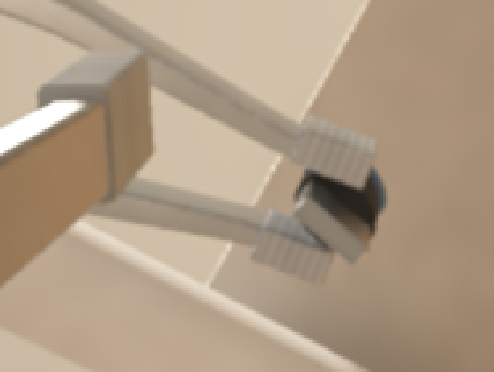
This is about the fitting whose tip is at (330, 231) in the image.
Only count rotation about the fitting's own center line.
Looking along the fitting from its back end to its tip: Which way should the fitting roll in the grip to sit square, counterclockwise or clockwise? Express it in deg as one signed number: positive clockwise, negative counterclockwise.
20

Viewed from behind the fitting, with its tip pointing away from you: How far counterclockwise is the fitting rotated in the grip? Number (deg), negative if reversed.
20

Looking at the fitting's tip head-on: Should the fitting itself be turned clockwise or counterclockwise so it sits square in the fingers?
Counterclockwise

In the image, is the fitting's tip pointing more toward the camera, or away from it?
Toward
